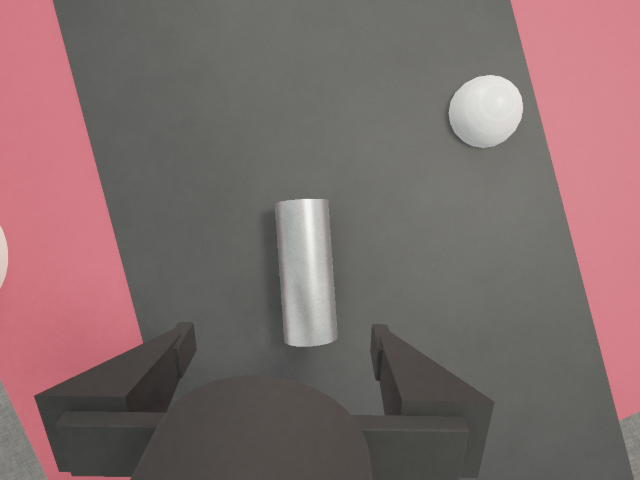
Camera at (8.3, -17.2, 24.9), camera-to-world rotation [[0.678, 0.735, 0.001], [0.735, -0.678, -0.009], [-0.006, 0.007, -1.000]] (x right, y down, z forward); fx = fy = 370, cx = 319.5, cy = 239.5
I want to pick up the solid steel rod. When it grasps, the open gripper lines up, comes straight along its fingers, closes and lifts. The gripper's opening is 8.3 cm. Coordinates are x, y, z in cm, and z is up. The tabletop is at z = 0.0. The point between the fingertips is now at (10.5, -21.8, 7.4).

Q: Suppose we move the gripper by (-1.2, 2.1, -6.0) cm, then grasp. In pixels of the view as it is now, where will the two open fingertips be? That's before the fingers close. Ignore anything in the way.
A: (240, 274) and (370, 276)

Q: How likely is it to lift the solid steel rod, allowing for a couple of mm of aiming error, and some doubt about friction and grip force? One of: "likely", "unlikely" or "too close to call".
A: likely

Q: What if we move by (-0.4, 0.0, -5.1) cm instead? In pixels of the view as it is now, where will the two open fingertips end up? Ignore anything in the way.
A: (219, 309) and (355, 311)

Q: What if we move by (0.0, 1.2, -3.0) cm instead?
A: (229, 307) and (379, 309)

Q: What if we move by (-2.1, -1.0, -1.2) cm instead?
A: (161, 312) and (325, 314)

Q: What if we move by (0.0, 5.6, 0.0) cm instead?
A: (282, 256) and (458, 257)
